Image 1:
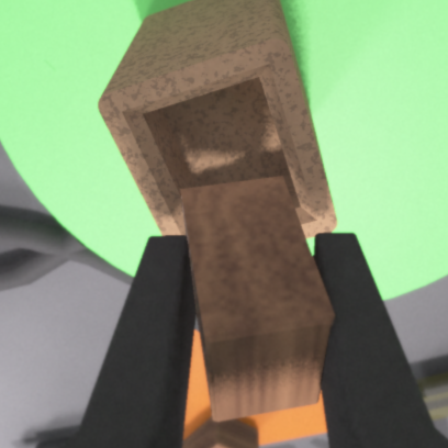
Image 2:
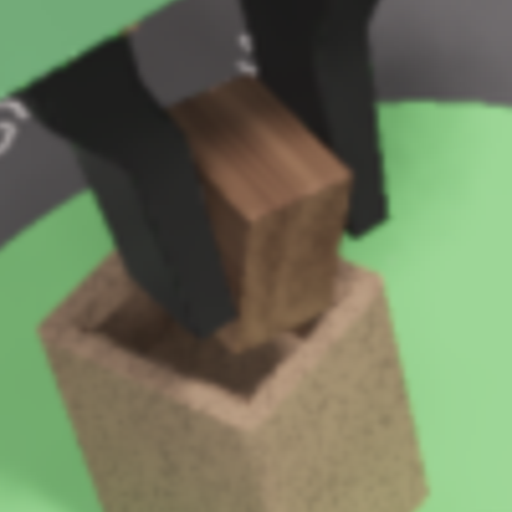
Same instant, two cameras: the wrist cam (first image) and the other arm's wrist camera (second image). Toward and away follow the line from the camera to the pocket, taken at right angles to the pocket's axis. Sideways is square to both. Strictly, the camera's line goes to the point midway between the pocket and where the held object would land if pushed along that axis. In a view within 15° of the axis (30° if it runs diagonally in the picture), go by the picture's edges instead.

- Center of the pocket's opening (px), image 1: (225,169)
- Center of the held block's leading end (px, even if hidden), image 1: (232,229)
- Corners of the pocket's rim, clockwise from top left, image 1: (140,119), (259,81), (302,213), (197,241)
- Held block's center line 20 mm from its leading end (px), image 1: (266,363)
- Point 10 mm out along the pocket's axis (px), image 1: (223,210)
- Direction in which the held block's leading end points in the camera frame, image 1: [-0.18, -0.69, 0.70]
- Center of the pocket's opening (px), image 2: (212,305)
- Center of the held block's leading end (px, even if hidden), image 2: (235,282)
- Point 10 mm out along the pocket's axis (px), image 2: (193,241)
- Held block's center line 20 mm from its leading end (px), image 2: (249,151)
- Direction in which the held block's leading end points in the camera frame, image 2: [-0.26, 0.62, 0.74]
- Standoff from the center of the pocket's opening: 6.9 mm
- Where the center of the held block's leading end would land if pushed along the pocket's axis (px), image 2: (247,325)
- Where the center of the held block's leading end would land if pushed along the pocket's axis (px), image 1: (233,200)
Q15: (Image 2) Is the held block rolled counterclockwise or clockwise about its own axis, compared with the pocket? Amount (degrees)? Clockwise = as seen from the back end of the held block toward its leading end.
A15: Clockwise, 17°
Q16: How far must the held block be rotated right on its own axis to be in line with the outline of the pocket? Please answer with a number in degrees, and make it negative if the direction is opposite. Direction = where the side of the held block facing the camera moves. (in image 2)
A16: 17
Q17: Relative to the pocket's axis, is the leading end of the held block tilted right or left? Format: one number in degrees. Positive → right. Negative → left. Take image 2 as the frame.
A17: -14
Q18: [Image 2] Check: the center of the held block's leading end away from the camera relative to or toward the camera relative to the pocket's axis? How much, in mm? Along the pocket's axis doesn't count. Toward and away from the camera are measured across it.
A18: Toward, 4.2 mm
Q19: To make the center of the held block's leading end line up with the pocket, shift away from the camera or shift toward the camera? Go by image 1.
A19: Toward
